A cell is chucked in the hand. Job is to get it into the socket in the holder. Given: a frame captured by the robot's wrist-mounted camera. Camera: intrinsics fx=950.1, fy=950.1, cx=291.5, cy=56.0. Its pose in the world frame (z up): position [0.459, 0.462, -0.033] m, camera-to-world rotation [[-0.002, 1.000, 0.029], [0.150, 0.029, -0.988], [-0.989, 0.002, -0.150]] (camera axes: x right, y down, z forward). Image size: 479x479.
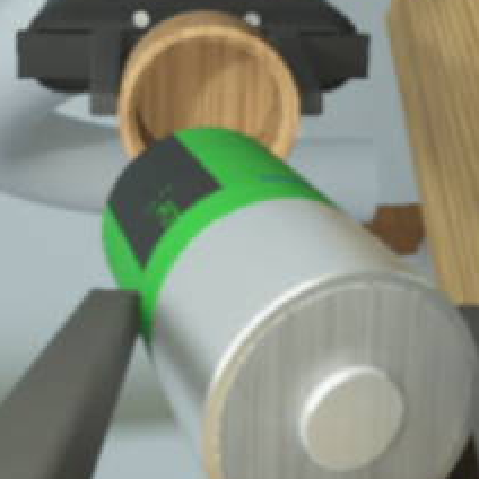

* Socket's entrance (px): (210, 115)
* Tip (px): (200, 221)
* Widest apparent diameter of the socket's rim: 148 px
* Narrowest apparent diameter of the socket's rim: 142 px
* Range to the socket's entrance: 22.6 cm
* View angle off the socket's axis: 15°
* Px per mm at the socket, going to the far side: 4.1
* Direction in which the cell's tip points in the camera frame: [-0.35, -0.18, 0.92]
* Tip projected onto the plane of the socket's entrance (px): (186, 116)
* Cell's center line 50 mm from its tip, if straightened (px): (221, 380)

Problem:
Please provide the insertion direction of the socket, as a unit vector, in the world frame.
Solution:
[-0.17, -0.99, -0.01]

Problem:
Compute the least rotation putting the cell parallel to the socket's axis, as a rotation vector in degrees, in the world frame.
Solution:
[12, -2, -1]

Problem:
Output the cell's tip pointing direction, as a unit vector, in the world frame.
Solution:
[-0.15, -0.97, 0.21]

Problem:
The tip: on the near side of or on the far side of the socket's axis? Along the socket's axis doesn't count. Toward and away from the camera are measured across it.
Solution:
Near side

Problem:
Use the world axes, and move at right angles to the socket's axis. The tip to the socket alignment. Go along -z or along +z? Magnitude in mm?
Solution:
-z, 5.6 mm

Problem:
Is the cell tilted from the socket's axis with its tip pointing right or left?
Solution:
Left

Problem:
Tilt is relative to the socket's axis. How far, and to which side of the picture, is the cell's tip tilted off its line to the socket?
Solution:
12° to the left
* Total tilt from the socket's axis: 12°
